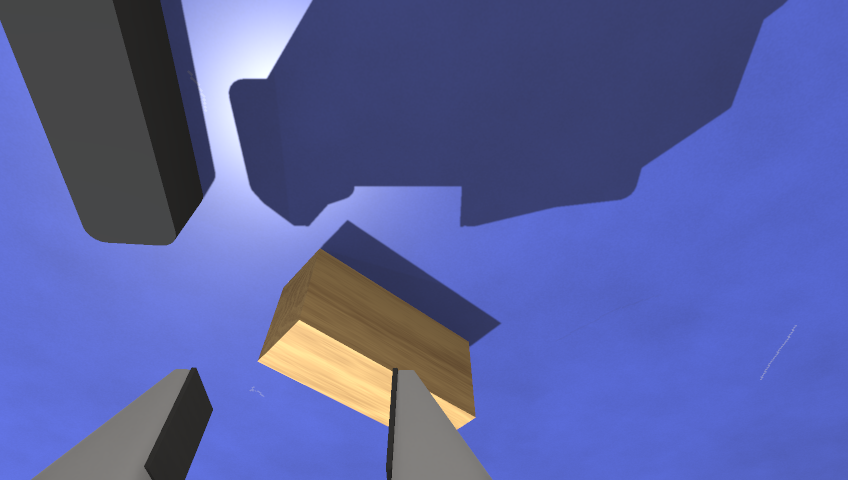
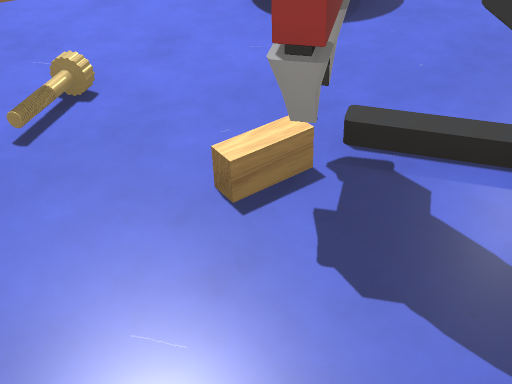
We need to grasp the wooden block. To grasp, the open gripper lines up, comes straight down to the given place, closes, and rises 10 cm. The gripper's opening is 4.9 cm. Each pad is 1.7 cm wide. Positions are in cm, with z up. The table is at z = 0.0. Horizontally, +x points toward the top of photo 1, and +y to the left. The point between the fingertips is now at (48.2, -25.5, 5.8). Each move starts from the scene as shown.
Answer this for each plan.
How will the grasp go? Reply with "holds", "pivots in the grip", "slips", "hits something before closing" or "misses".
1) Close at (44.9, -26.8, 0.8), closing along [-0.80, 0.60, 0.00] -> holds
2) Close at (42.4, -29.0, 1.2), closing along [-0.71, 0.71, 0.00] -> holds
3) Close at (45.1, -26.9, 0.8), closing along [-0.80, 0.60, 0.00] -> holds
